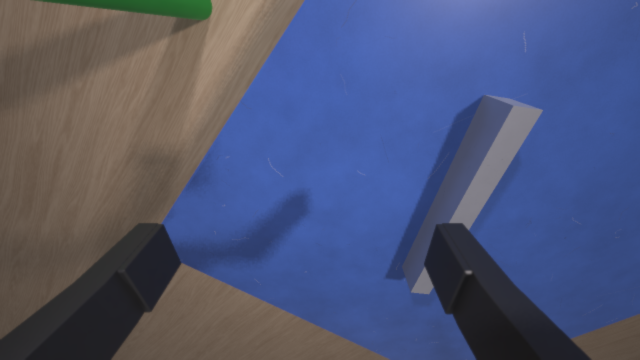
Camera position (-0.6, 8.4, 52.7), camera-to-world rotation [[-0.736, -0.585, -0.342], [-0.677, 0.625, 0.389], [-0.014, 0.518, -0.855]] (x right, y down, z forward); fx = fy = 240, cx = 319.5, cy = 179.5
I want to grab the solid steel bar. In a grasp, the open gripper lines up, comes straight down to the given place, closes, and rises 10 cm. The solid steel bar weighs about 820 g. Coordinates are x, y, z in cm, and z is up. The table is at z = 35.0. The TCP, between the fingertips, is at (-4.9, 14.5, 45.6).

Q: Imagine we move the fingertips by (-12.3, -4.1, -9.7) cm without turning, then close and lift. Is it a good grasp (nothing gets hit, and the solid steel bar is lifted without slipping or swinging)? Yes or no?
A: Yes

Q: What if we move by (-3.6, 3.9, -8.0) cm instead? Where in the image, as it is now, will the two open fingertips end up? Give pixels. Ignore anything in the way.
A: (246, 217) and (376, 217)

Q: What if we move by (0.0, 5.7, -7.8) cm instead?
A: (195, 207) and (328, 207)

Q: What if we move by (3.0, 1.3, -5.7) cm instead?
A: (168, 159) and (344, 159)

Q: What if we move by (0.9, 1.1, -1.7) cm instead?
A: (163, 221) and (383, 221)

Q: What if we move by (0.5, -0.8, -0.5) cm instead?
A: (176, 218) and (432, 218)

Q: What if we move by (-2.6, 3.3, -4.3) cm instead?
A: (224, 241) and (384, 241)

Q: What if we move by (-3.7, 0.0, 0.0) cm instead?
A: (248, 283) and (475, 284)

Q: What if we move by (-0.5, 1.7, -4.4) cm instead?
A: (208, 208) and (382, 208)
